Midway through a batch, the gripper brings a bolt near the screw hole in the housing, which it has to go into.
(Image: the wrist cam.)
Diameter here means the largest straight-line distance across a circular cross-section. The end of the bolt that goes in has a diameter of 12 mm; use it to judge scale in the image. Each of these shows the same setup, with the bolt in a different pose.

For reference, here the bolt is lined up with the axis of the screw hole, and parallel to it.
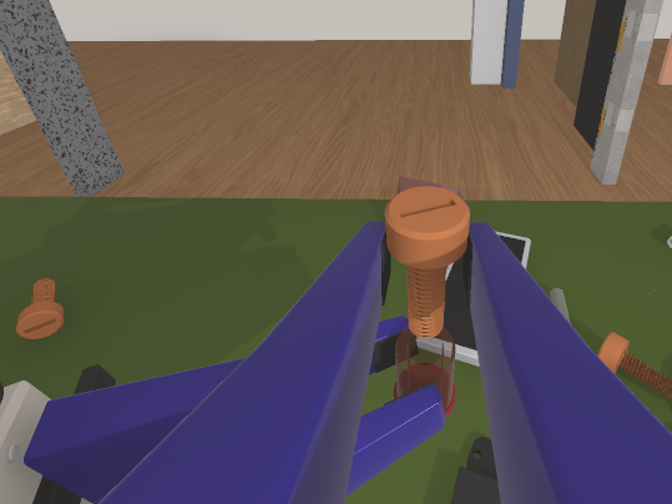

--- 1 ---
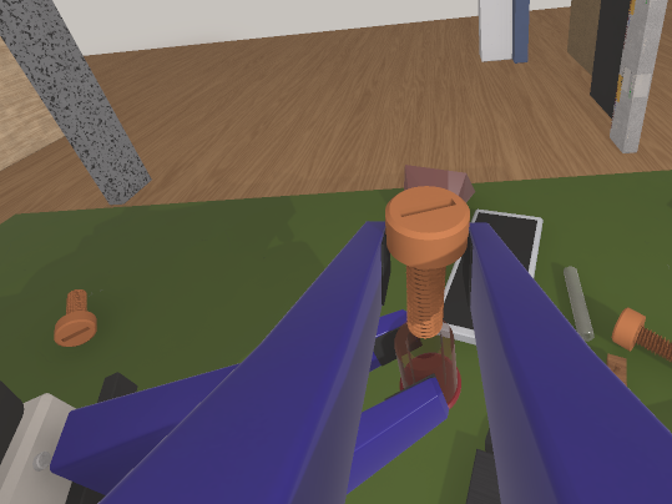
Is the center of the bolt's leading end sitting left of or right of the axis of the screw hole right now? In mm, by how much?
1 mm right
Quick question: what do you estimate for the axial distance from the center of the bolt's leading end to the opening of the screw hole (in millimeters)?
11

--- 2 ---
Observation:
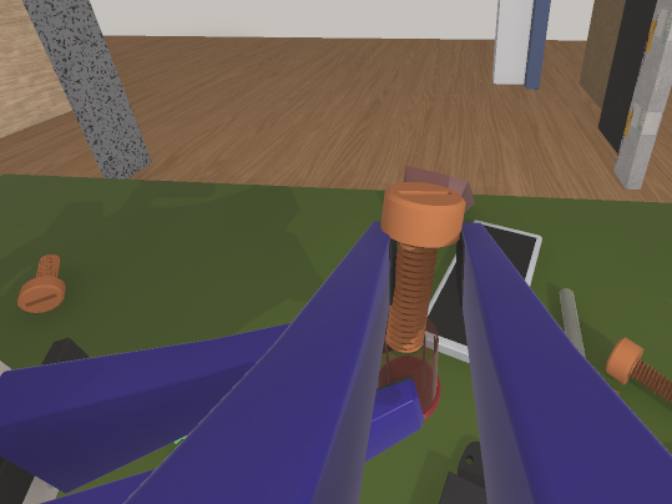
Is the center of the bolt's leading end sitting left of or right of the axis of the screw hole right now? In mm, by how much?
0 mm
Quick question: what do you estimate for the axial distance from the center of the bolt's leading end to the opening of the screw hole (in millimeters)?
2
